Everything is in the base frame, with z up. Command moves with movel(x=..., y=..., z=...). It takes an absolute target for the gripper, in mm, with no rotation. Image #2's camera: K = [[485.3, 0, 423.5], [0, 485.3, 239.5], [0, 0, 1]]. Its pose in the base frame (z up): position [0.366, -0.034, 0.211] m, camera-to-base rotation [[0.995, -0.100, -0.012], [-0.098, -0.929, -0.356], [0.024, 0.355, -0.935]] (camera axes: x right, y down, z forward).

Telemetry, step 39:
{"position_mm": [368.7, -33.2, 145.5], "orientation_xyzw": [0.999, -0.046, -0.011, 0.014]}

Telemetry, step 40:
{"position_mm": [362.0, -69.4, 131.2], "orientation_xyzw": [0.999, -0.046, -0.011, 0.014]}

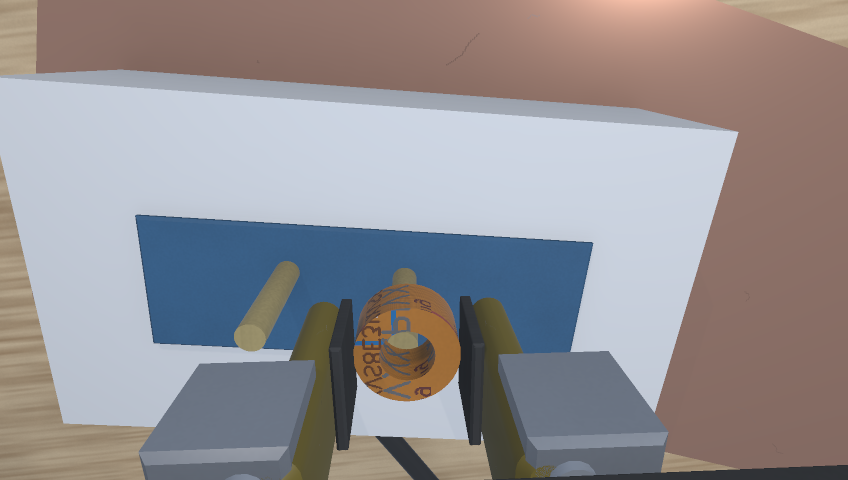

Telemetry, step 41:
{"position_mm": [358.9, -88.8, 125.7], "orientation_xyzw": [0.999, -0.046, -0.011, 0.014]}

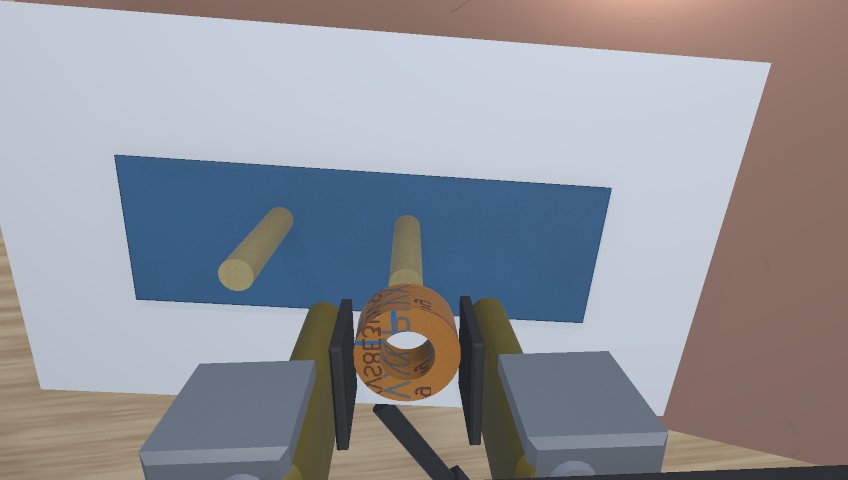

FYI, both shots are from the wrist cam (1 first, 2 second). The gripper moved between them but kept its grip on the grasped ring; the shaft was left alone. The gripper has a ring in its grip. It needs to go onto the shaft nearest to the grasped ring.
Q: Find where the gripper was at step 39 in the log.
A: [368.7, -33.2, 145.5]
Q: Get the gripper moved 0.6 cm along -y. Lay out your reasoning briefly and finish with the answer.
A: Now at [358.9, -88.8, 125.7]
Move by [0.0, -6.0, 0.0]
x: 358.9 + 0.0 = 358.9
y: -88.8 - 6.0 = -94.8
z: 125.7 + 0.0 = 125.7
=> movel(x=358.9, y=-94.8, z=125.7)
